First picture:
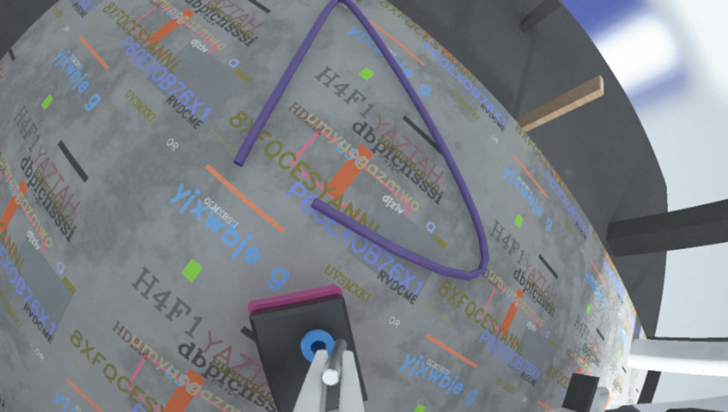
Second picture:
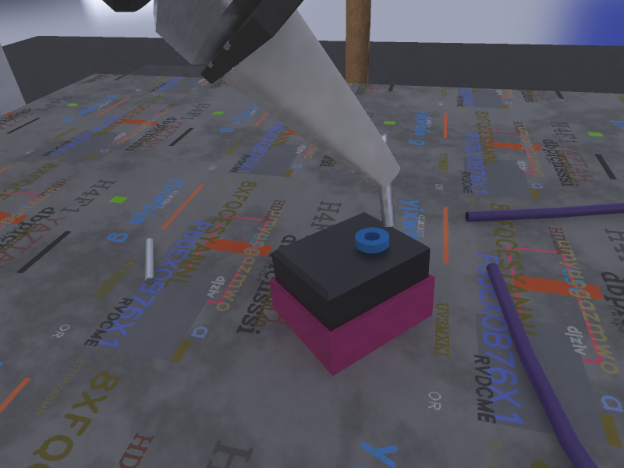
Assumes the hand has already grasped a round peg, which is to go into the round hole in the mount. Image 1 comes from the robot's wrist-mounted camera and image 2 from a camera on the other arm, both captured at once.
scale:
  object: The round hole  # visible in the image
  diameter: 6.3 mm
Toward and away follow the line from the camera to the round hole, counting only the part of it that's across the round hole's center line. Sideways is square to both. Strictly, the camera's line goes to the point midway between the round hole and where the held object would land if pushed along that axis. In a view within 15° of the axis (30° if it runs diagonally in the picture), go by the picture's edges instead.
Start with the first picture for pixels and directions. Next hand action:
Swing the round peg's rear end 13 degrees right and 9 degrees away from the camera, pivoting on its tip. Shift the round peg 8.0 mm left. Then guide it straight in.
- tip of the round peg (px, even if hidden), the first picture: [340, 344]
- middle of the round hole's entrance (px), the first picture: [318, 348]
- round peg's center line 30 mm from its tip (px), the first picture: [331, 373]
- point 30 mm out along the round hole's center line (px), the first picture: [330, 378]
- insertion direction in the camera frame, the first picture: [-0.26, 0.16, 0.95]
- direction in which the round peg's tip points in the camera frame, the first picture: [0.00, 0.21, 0.98]
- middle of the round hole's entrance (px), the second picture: [372, 236]
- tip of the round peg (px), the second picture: [389, 226]
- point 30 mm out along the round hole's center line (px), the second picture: [370, 165]
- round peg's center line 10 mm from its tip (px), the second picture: [386, 200]
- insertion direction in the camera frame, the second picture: [0.09, 0.85, 0.52]
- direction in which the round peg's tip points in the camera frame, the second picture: [0.14, 0.95, 0.27]
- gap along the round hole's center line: 7.1 mm
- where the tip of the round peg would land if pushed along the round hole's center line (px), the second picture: [388, 242]
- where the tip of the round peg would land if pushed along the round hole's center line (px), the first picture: [337, 339]
